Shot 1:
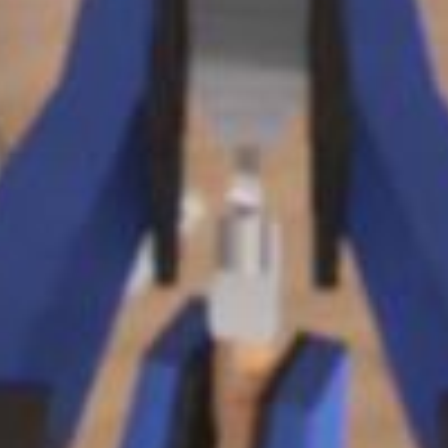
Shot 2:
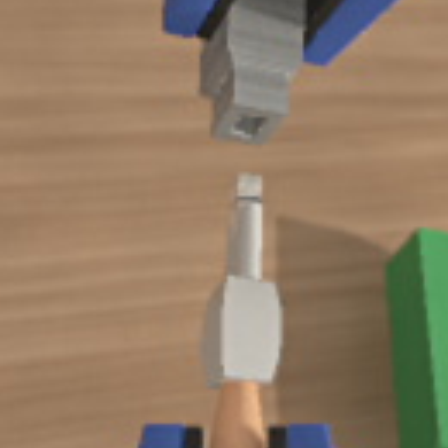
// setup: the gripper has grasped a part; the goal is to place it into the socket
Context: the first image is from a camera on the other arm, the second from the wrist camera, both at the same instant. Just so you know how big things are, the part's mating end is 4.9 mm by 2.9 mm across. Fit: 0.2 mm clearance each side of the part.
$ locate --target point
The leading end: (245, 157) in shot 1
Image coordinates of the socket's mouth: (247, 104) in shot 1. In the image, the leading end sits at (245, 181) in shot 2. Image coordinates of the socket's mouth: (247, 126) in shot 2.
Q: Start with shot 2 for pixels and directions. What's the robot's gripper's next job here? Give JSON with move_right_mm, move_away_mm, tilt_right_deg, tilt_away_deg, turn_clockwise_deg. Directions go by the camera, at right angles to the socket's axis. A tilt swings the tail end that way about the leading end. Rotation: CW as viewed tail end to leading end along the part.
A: {"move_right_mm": 0.1, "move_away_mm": 0.1, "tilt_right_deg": 0, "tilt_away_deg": 0, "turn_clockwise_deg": 0}
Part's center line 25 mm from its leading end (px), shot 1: (244, 302)
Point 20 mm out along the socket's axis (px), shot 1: (246, 230)
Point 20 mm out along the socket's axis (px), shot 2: (243, 271)
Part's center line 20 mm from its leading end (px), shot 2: (240, 332)
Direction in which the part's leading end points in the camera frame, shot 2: [0.04, -0.95, 0.32]
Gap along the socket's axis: 7.9 mm
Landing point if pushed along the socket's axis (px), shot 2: (246, 125)
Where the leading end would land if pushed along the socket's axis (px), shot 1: (246, 104)
